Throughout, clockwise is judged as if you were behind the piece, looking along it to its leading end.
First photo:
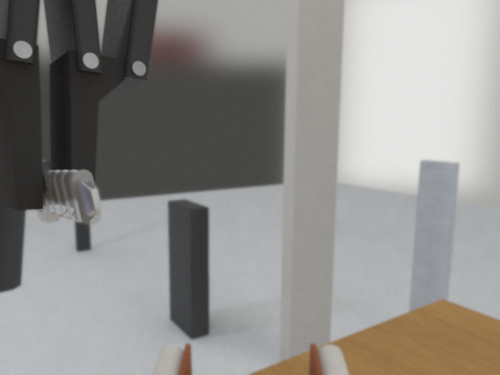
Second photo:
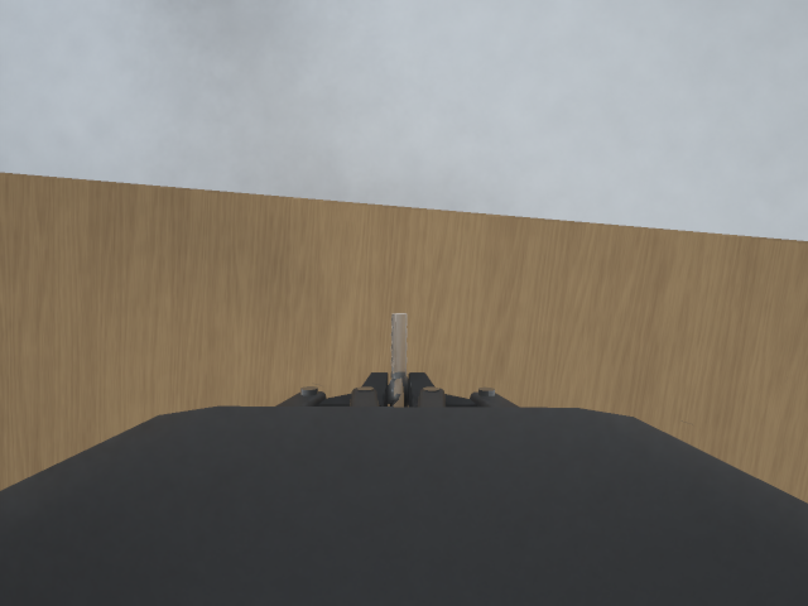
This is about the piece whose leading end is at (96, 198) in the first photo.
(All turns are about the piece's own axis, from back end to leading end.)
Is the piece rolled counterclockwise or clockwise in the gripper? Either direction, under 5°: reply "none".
clockwise
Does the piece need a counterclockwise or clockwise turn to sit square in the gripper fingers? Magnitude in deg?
11° counterclockwise
